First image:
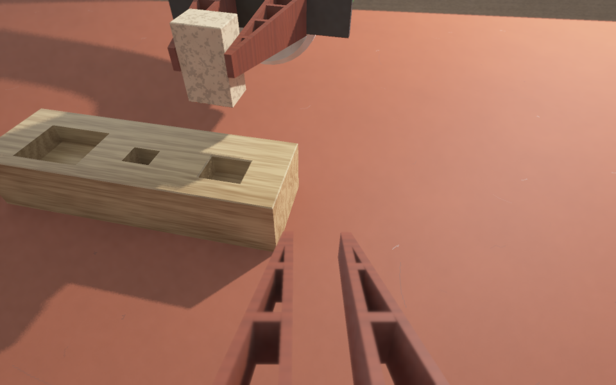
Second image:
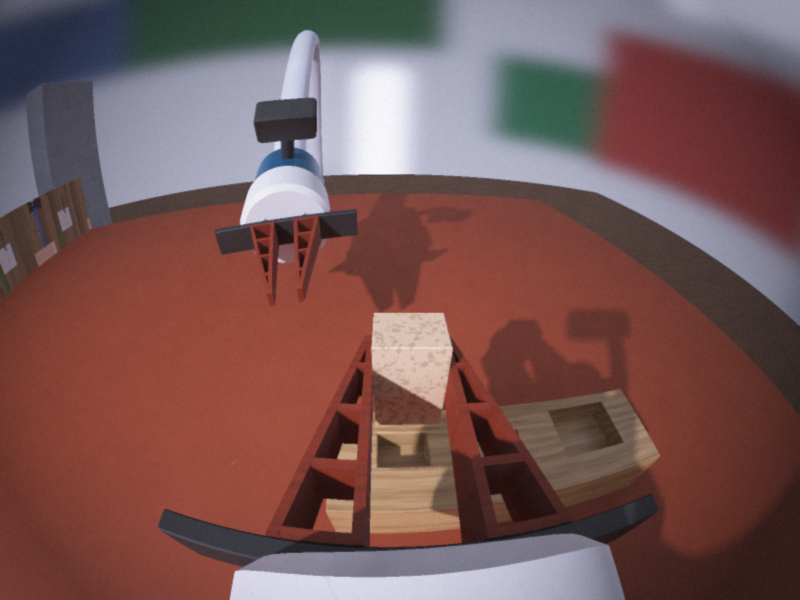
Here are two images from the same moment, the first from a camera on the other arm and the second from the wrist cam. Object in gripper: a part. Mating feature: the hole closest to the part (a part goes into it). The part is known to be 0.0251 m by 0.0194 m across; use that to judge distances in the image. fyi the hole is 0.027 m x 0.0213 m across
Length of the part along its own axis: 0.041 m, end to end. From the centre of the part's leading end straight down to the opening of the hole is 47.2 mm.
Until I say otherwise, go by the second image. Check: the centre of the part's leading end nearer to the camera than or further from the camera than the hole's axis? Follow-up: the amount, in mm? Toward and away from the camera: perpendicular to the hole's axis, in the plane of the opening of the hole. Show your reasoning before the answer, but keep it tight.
The second image: tip at [406, 406], hole at [403, 449]
The first image: tip at [218, 95], hole at [225, 168]
Let g be the gap along the axis, d the offset away from the second image's camera, and s the offset to the right in the second image
s ≈ -0.3 mm
In the second image it looks 17.9 mm out along the axis: 0.5 g + 0.86 d = 17.9
In the first image it looks 39.8 mm out along the axis: 0.77 g - 0.51 d + 0.38 s = 39.8
Solving: g = 47.4 mm, d = -6.7 mm
So: Nearer, 6.7 mm
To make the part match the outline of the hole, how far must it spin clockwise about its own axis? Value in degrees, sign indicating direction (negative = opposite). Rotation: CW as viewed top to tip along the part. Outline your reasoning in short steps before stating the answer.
Across its tip, its midline runs from [377, 406] to [435, 405]
Matched to the hole, that would run from [377, 407] to [435, 405]
So it's rolled about 1° clockwise
So: -1
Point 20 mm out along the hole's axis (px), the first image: [219, 142]
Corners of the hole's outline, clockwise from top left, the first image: [211, 155], [250, 161], [239, 183], [198, 176]
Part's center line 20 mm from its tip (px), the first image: [211, 60]
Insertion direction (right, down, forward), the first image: [-0.01, 0.71, 0.70]
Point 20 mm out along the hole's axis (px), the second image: [405, 429]
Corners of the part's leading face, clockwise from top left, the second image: [377, 390], [433, 389], [437, 423], [376, 424]
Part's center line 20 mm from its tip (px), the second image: [408, 372]
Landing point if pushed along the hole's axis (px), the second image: [401, 459]
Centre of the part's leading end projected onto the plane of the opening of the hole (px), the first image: [230, 162]
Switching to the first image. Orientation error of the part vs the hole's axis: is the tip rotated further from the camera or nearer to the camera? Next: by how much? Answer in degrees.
Further, 1°
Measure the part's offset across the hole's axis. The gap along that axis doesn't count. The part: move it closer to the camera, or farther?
Closer
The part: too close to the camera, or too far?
Too far
